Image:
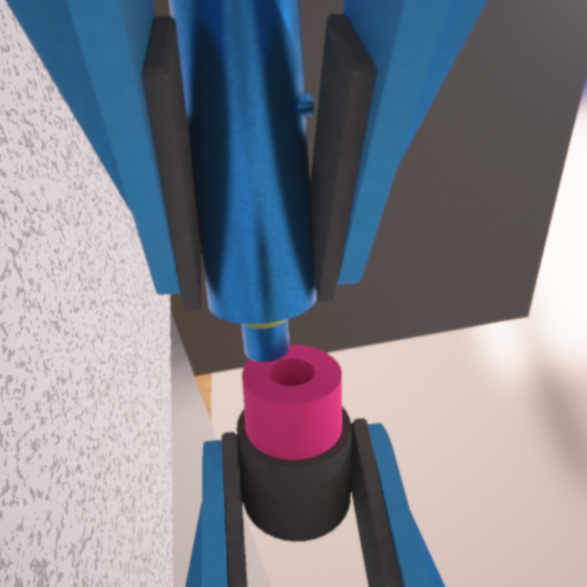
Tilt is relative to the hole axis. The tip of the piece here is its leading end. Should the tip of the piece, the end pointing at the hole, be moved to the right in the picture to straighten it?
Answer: No
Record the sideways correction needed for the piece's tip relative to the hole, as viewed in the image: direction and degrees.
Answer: Left, 2°
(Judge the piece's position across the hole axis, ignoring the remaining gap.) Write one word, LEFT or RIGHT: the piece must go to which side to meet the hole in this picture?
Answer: RIGHT
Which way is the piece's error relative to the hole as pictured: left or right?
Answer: Left
